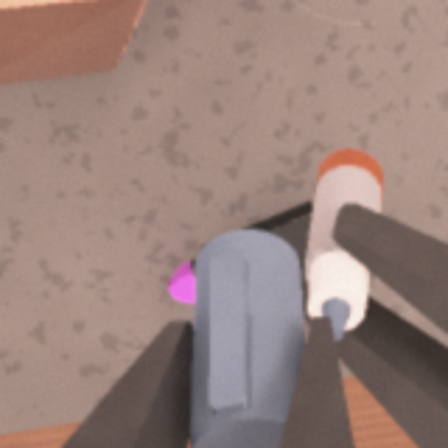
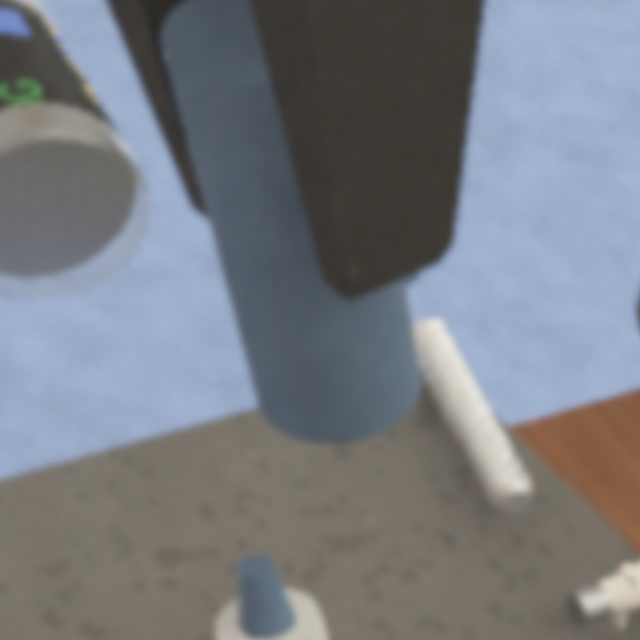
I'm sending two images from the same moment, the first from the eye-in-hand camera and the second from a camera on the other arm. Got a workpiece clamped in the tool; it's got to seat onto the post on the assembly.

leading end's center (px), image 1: [248, 267]
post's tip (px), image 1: [333, 333]
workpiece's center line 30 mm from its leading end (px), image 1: [251, 420]
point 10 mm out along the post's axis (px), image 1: [329, 374]
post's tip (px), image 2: [254, 565]
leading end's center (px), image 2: [339, 389]
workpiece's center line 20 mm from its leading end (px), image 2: [301, 209]
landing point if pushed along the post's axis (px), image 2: [347, 434]
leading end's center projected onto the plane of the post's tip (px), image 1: [252, 248]
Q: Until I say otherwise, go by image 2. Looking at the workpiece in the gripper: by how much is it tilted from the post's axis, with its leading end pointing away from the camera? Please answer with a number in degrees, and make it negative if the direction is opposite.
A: 9
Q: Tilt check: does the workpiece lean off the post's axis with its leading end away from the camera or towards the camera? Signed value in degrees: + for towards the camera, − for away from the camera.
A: -9
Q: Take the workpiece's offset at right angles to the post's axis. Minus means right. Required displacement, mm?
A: 10.3 mm
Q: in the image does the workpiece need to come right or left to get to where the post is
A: left
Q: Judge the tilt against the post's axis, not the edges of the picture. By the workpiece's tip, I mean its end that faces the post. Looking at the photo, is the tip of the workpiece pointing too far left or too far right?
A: It's pointing too far right.
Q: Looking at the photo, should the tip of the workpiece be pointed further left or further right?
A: It should be pointed further left.
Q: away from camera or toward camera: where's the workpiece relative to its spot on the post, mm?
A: away from camera, 17.2 mm
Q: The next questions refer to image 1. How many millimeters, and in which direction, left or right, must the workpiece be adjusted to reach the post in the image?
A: 14.2 mm, right
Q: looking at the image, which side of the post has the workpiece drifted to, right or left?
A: left
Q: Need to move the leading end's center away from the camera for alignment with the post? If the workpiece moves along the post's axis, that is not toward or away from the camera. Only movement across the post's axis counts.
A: yes
